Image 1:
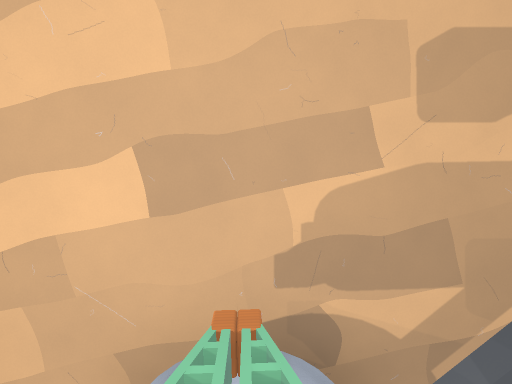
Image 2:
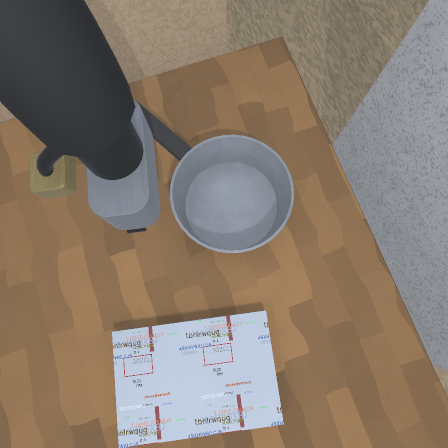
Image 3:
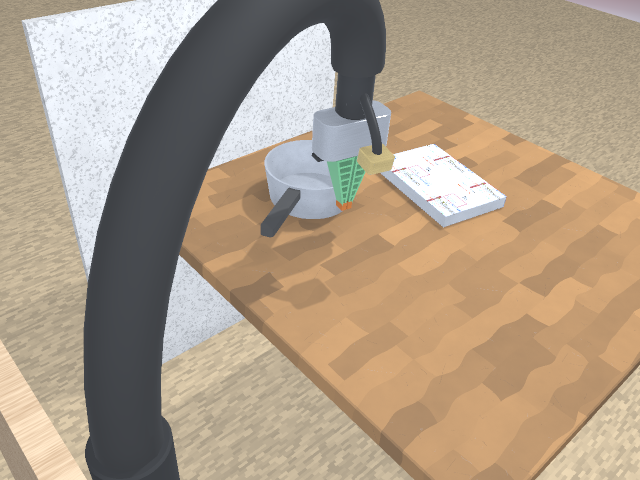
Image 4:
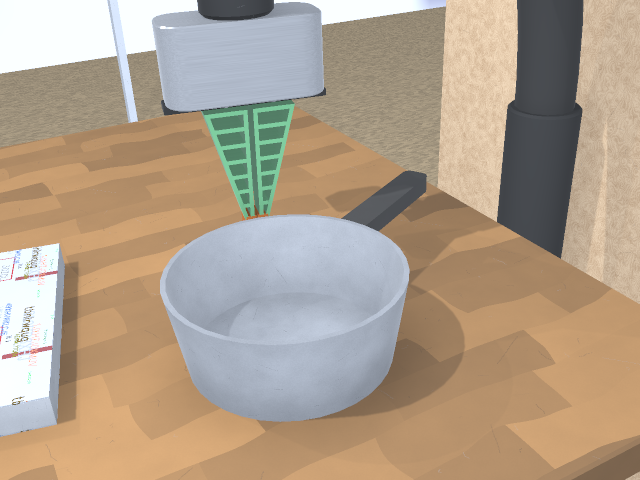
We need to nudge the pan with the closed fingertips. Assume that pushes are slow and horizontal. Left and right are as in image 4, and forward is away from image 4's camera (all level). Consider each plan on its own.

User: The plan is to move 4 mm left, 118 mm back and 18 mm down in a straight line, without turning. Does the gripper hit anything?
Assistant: Yes.

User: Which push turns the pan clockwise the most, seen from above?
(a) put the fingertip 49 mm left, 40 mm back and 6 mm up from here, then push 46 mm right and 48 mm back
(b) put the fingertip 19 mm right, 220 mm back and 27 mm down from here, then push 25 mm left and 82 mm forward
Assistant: (b)

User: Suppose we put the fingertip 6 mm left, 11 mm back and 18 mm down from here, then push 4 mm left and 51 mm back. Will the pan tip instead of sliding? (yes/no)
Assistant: no

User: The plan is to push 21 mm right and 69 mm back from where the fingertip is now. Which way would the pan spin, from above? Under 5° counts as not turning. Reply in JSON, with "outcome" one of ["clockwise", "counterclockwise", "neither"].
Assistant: {"outcome": "neither"}

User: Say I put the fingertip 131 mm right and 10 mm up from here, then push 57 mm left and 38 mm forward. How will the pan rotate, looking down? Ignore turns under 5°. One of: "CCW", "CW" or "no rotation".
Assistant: CCW

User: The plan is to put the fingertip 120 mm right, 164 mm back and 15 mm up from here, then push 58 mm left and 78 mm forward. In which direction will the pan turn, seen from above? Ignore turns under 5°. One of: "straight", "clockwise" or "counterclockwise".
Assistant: counterclockwise
